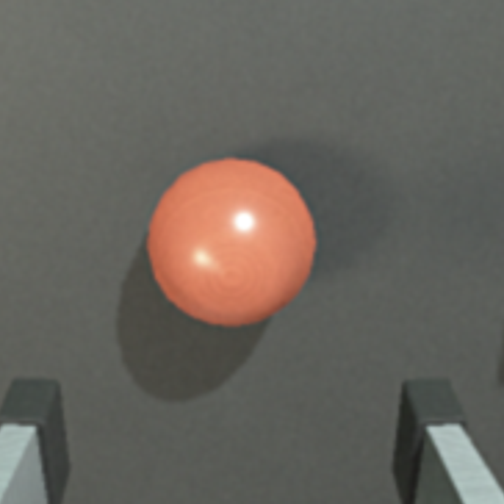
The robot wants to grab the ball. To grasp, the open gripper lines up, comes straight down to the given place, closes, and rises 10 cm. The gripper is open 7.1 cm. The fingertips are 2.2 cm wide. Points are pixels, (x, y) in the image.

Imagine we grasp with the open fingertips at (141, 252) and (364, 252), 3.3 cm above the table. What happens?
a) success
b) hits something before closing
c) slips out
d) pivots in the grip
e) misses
a
